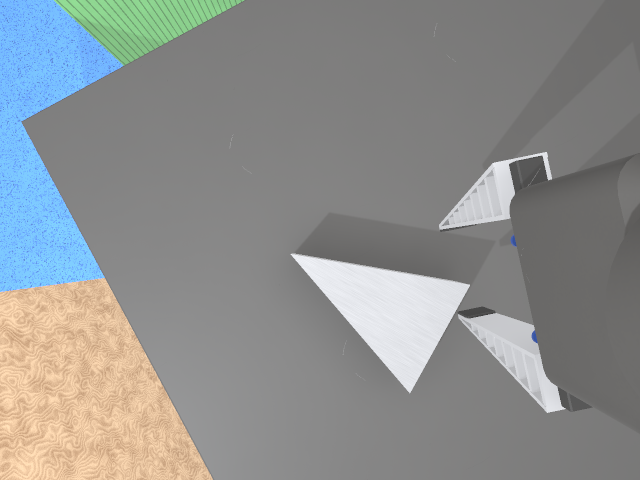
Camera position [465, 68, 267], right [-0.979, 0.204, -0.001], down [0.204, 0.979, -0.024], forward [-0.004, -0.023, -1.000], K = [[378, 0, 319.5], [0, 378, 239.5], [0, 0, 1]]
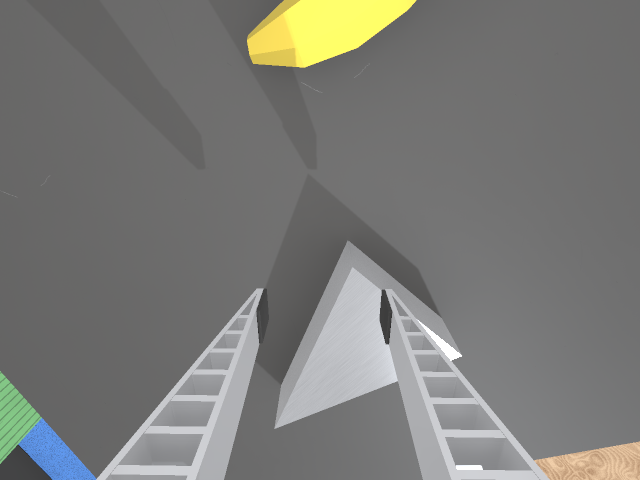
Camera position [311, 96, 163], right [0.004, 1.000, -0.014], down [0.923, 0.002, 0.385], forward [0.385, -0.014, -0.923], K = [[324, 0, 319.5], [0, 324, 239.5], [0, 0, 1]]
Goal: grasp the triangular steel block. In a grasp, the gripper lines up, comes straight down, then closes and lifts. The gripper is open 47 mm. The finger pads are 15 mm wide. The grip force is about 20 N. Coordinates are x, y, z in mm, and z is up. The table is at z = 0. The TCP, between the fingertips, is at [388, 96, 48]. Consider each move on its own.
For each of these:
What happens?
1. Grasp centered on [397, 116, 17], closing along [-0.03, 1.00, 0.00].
It slips out of the fingers as they lift.
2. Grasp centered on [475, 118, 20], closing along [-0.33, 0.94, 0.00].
The fingers miss it, and close on air.
